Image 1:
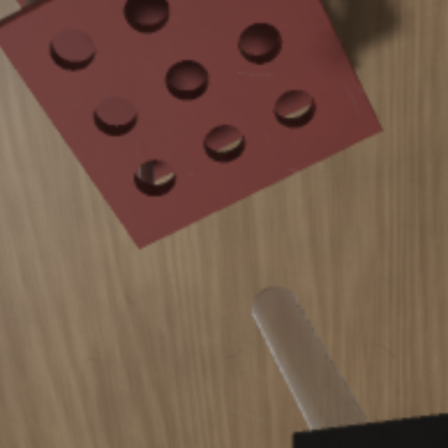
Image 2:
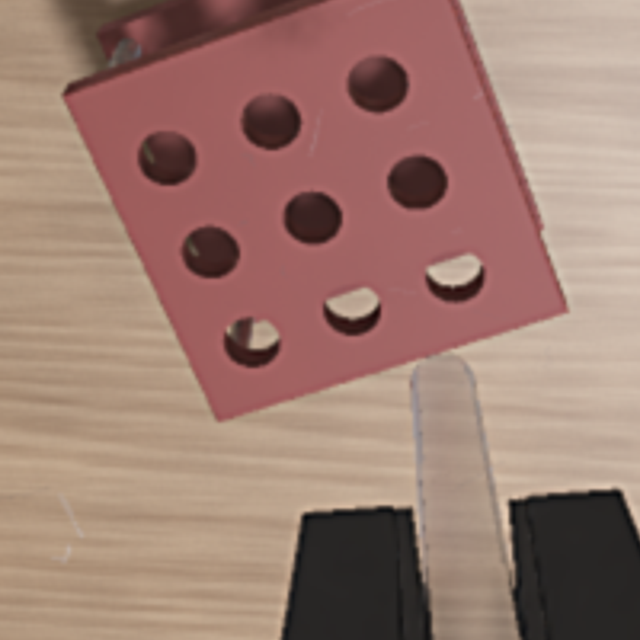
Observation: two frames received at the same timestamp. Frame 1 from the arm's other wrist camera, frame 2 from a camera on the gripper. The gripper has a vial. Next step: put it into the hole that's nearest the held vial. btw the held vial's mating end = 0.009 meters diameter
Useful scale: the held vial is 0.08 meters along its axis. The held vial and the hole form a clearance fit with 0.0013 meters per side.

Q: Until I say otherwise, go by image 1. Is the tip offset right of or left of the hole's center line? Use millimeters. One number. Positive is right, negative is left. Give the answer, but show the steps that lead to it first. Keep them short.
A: Tip at (272, 303), hole at (224, 144)
Gap along the axis ≈ 71.5 mm
Pushed straight in, it lands at (238, 142)
Its miss has a component of 14.3 px right
Scale that way ≈ 3.65 px/mm
Offset = 14.3 / 3.65 = 3.9 mm
Final answer: 3.9
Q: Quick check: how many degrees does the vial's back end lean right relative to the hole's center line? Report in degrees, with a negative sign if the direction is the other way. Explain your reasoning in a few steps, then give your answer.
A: Tip at (272, 303)
30 mm back along its center line: (327, 402)
If it were straight, that would be at (295, 412)
The difference has a component of 33.4 px right
At about 5.88 px/mm, that's 33.4 / 5.88 = 5.7 mm
Its back end leans asin(5.7 / 30) = 11° that way, so its tip points left
Final answer: 11
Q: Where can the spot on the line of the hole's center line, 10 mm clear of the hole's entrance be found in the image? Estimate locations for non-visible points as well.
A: (227, 161)
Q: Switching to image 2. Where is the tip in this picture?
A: (442, 381)
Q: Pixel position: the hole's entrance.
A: (417, 182)
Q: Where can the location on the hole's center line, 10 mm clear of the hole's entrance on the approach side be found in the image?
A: (420, 206)
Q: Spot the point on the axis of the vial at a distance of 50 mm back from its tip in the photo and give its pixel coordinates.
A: (468, 583)
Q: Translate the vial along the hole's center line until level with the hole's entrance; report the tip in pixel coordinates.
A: (418, 164)
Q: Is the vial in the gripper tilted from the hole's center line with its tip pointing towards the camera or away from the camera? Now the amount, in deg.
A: Away, 11°
